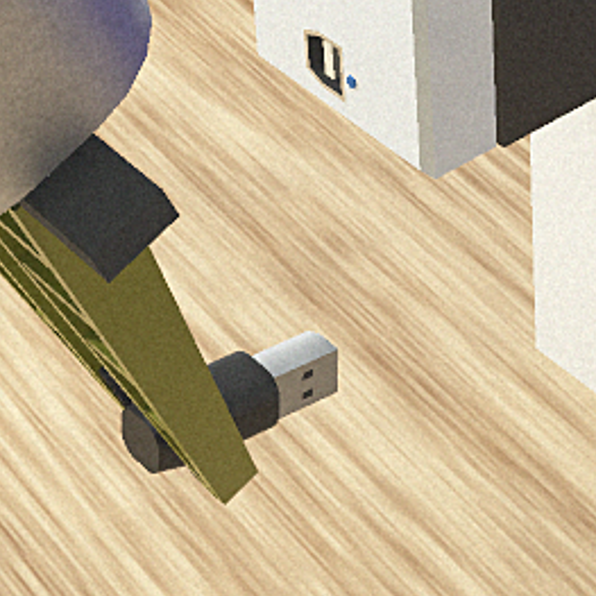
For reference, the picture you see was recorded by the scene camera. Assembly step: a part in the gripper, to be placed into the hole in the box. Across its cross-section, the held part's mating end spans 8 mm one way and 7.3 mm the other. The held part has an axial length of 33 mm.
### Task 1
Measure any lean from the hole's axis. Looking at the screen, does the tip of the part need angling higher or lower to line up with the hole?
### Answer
Higher
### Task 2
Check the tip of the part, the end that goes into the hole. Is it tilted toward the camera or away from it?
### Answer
Away from it
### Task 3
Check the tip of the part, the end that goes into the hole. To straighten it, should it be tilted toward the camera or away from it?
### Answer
Toward the camera
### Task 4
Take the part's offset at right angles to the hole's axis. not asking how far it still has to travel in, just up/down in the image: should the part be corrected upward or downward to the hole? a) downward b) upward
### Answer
b
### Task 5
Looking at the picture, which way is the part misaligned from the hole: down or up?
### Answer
Down
